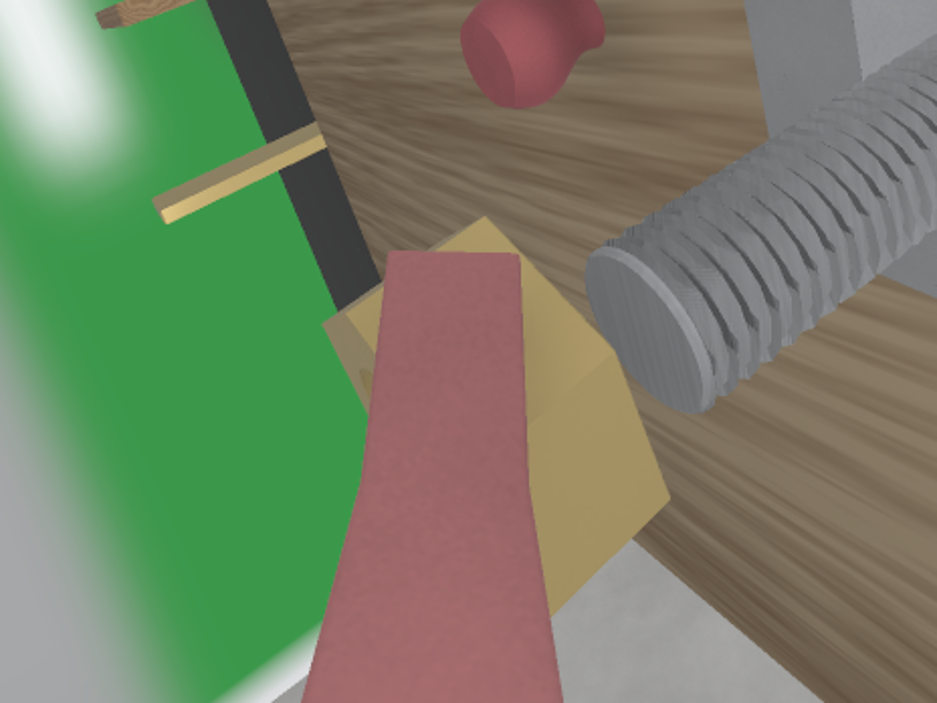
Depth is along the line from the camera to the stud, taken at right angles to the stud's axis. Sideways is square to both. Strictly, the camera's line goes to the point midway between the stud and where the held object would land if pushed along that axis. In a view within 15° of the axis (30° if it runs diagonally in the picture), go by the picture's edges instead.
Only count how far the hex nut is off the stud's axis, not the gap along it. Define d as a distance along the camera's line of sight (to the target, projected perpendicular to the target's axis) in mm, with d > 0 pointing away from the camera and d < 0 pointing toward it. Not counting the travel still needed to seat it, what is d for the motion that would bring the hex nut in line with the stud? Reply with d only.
-5.6
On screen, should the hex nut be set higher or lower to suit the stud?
lower
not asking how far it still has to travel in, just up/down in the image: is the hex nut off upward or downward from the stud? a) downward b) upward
b
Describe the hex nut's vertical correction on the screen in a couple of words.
Move it down
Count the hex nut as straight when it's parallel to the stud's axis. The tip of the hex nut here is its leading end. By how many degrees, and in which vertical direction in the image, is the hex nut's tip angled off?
5° up
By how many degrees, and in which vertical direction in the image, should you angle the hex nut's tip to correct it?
5° down
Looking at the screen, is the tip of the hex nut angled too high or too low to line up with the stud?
Too high
